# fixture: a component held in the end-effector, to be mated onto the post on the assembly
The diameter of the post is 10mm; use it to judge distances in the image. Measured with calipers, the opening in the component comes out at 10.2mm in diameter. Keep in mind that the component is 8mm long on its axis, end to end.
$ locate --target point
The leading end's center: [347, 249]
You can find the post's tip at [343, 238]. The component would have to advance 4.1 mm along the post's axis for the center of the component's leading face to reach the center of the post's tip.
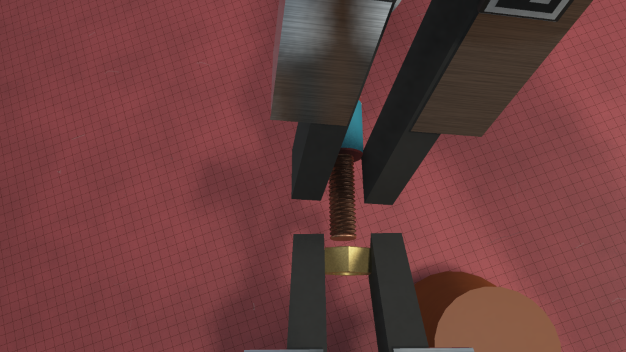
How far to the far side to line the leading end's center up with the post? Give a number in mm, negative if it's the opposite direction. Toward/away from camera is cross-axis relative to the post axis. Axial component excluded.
+2

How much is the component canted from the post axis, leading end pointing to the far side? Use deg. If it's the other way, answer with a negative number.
-2

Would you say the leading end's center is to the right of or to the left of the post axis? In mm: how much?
1 mm right

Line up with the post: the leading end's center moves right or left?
Left

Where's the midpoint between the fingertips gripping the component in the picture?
[346, 252]

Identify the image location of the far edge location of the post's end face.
[343, 241]

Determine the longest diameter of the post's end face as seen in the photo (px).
27

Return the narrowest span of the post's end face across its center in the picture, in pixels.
5

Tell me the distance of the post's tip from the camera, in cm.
17.8 cm

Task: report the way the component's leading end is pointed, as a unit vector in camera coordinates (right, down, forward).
[0.01, -0.96, 0.27]

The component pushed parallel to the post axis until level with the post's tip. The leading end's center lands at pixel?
[346, 237]

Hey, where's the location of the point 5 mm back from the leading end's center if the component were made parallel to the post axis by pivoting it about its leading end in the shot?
[347, 263]

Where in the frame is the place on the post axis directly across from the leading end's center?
[343, 250]
